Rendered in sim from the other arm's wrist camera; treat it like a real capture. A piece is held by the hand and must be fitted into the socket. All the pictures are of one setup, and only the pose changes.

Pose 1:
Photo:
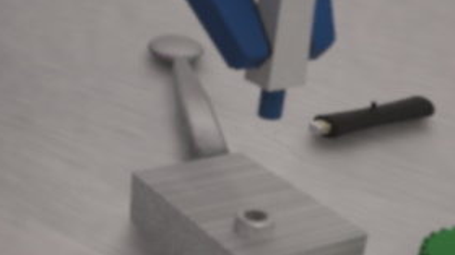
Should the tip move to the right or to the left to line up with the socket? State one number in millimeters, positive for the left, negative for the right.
0
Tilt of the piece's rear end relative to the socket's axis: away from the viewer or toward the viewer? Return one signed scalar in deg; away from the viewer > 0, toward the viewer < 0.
0.0
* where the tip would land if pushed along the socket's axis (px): [255, 215]

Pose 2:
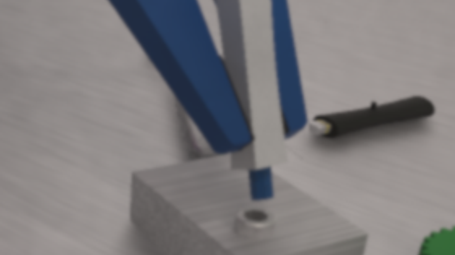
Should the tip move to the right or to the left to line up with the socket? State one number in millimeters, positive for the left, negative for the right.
1
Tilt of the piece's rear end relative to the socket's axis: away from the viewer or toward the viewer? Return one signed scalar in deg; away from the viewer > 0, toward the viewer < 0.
17.4
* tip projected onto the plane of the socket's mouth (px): [260, 213]

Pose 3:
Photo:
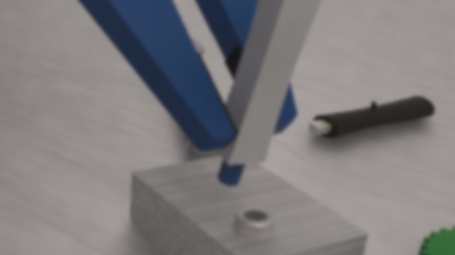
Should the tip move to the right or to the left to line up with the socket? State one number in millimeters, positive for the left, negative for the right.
-8
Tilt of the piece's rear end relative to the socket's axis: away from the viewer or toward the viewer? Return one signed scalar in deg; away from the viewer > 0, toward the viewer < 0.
-7.0
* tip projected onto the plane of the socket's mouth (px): [224, 208]

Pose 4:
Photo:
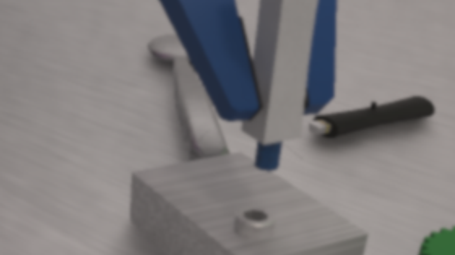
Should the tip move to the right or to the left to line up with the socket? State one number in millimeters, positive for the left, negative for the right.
1
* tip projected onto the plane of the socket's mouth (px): [258, 221]

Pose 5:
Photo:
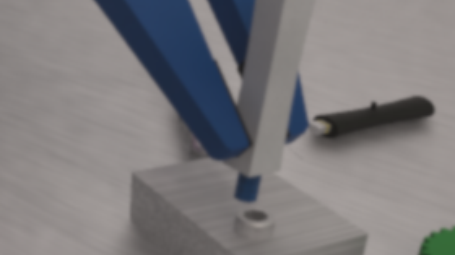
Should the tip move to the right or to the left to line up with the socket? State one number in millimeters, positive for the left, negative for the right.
-3
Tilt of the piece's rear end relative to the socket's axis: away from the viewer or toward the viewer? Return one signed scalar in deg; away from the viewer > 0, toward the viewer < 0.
3.3
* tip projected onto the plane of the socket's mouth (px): [242, 217]

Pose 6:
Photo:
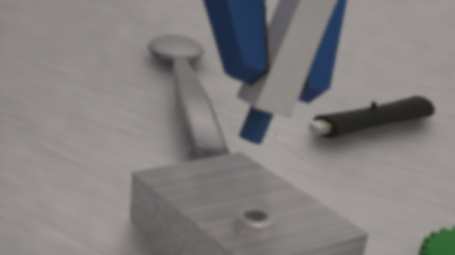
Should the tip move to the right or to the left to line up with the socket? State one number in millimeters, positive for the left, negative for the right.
-4
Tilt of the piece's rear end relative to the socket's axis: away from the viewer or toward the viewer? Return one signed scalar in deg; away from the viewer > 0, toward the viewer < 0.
13.5
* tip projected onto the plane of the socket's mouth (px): [240, 215]

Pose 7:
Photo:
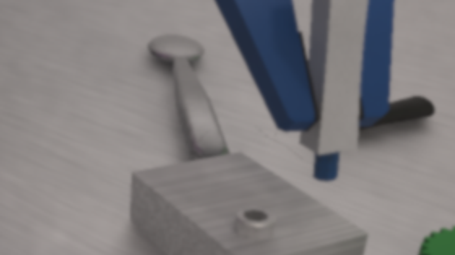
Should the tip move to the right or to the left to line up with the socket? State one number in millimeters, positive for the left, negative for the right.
16
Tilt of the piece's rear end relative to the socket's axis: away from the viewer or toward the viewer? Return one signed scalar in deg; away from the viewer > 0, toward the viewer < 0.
2.3
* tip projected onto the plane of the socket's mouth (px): [318, 214]

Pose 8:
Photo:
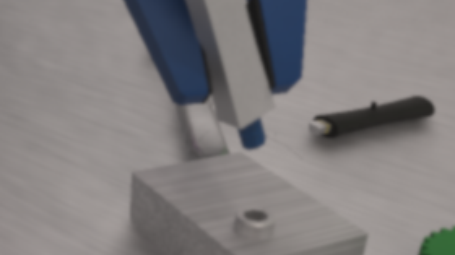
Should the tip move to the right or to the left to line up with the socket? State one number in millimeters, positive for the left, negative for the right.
-3
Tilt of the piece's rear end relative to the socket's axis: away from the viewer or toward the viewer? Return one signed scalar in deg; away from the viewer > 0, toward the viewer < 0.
-8.4
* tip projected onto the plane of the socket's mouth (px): [245, 211]
